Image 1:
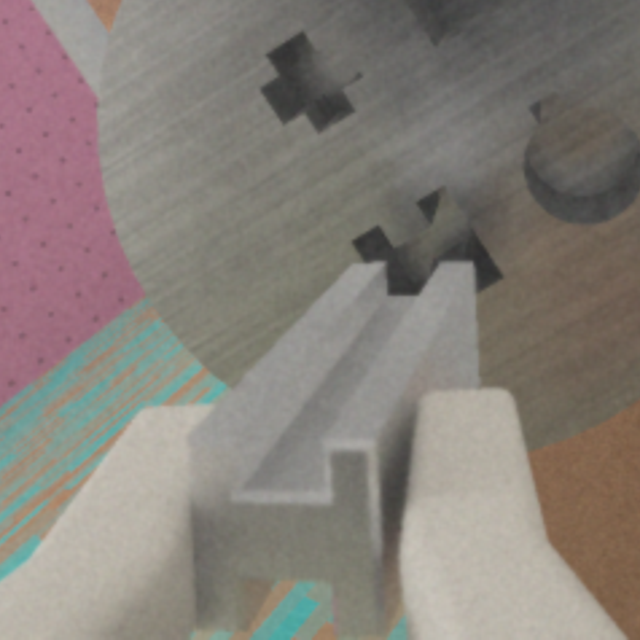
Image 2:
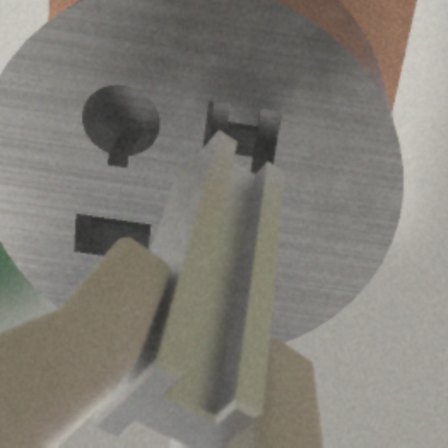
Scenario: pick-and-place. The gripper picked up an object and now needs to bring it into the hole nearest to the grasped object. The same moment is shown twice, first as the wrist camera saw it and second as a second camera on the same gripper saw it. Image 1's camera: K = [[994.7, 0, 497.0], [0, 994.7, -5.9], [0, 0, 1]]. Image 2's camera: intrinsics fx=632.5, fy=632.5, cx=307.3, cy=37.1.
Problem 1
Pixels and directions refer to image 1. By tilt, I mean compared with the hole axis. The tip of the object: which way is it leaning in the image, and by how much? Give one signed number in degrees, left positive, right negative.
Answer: -6.1°
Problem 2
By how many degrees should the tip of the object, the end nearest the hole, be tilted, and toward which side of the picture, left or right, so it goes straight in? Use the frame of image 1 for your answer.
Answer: 6.1° to the left
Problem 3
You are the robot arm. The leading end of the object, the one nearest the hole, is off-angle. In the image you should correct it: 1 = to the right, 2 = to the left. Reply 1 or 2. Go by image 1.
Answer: 2
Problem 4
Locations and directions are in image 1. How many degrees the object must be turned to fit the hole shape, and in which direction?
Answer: 29.1° counterclockwise
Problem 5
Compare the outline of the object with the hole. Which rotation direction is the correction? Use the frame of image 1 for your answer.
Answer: Counterclockwise
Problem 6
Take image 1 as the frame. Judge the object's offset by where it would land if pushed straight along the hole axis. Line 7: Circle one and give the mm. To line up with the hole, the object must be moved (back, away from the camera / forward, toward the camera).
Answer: Forward, toward the camera, 0.6 mm
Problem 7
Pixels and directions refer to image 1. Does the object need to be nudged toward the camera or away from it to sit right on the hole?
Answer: Toward it
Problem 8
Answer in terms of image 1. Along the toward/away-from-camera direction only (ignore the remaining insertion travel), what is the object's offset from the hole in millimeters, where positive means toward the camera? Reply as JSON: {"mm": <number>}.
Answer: {"mm": -0.6}
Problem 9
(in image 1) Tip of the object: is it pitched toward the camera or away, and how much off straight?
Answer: Away, 4.5°
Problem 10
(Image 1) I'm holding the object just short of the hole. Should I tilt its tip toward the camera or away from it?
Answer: Toward the camera.
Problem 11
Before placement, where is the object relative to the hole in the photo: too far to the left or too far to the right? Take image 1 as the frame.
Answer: It's too far to the right.
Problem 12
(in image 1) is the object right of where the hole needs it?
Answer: yes
